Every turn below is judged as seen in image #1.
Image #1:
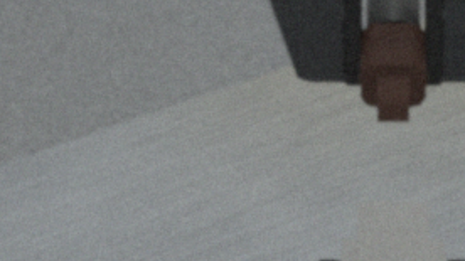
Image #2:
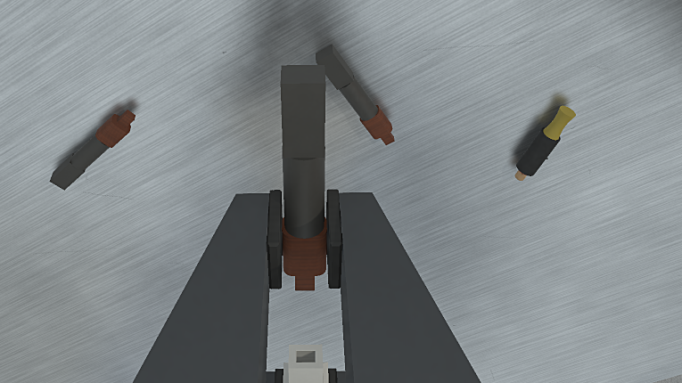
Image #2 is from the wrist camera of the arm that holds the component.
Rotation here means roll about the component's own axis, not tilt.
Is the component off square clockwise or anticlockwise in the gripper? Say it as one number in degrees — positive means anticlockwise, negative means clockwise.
0
